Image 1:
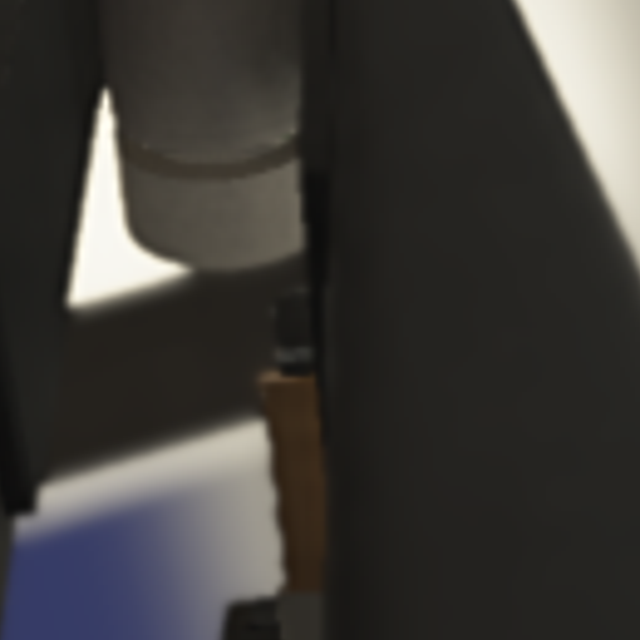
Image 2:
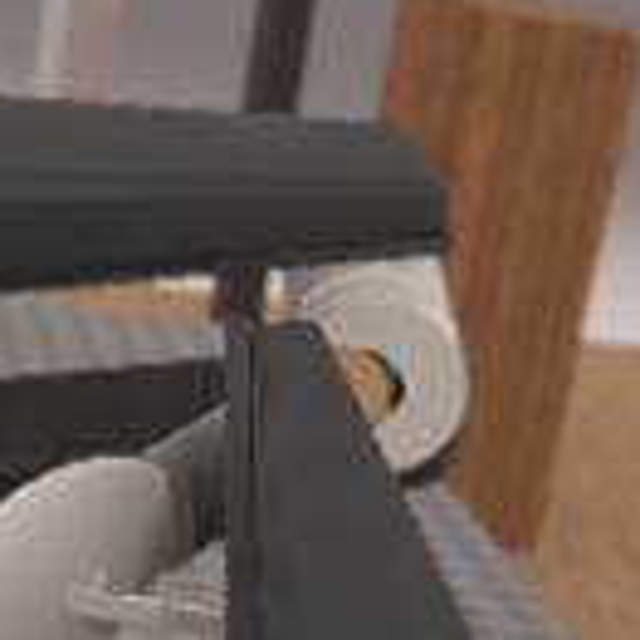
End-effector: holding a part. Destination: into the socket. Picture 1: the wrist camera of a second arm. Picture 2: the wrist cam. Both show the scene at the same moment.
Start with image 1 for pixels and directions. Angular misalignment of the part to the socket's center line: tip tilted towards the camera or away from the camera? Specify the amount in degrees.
Away, 29°

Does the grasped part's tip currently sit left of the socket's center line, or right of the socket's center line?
Right

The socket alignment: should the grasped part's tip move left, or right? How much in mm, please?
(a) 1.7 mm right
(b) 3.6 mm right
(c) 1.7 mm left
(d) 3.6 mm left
d
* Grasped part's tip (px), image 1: (299,290)
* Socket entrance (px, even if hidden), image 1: (229,208)
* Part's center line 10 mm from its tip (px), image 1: (320,461)
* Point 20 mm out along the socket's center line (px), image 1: (256,483)
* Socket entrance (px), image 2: (376,390)
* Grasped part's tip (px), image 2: (377,371)
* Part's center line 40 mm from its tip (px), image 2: (35,592)
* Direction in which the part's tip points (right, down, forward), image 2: [0.45, -0.34, 0.83]
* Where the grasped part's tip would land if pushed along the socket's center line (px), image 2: (372,340)
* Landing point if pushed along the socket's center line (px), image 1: (292,206)
